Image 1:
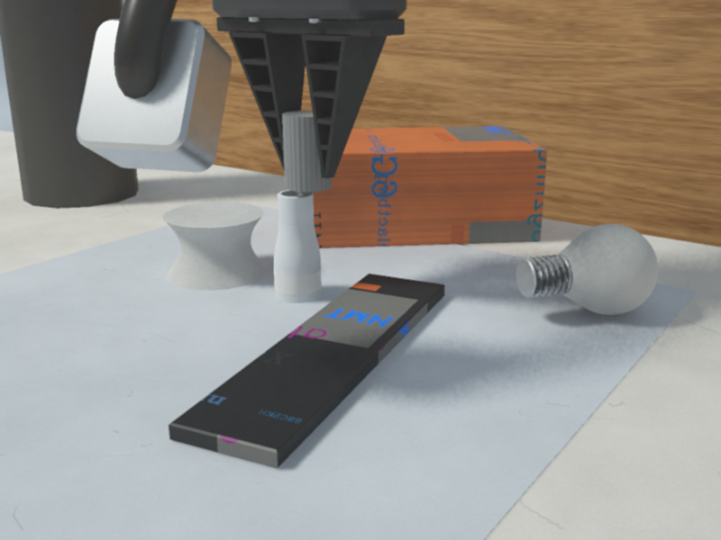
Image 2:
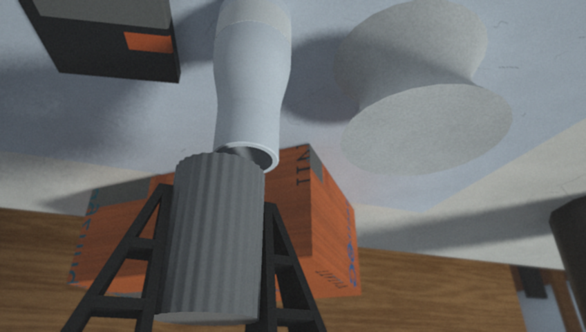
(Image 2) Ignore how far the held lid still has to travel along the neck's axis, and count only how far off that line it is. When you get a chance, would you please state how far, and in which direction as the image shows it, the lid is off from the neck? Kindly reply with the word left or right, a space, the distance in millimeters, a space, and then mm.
left 5.3 mm
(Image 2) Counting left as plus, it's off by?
5.3 mm
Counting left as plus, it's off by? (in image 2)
5.3 mm
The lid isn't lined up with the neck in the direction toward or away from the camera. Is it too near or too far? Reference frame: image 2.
Too far
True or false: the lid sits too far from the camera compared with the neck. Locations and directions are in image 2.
True
